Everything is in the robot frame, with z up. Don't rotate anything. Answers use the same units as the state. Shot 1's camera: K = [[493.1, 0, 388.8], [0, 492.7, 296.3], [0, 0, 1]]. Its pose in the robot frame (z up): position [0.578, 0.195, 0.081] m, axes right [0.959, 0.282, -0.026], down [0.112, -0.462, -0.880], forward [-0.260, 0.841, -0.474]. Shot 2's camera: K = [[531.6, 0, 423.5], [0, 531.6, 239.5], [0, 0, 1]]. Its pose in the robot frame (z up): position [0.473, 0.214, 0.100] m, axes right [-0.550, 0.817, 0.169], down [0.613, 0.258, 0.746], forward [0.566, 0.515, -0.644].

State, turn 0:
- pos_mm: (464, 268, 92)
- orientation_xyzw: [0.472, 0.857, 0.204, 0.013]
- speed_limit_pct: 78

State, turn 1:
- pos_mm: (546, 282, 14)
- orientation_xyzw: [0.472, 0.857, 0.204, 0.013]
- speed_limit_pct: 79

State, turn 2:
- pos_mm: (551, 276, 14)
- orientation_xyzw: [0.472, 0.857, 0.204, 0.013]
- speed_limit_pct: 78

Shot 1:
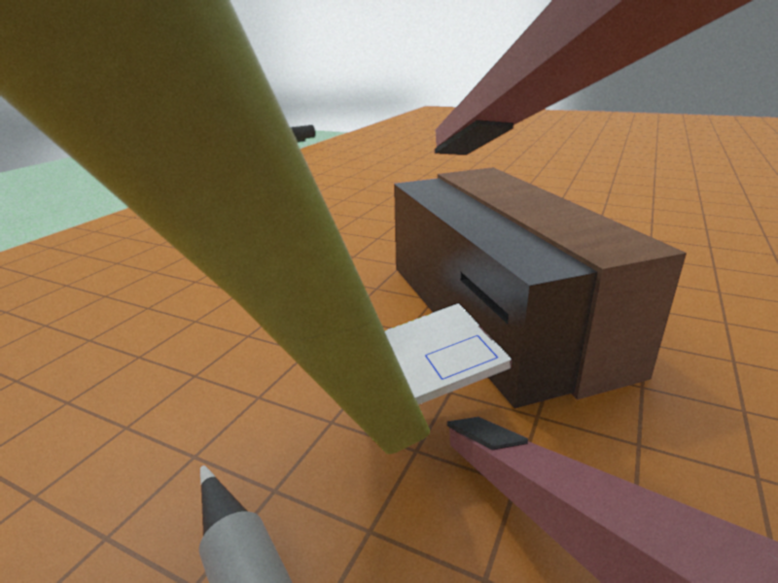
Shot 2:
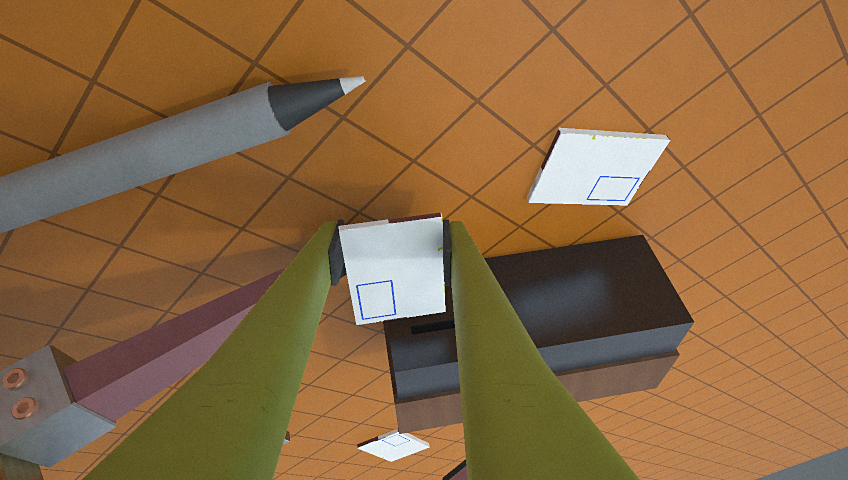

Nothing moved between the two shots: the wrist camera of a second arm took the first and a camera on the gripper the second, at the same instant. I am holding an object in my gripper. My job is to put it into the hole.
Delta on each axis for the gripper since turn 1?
(5, -6, 0)

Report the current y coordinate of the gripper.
276
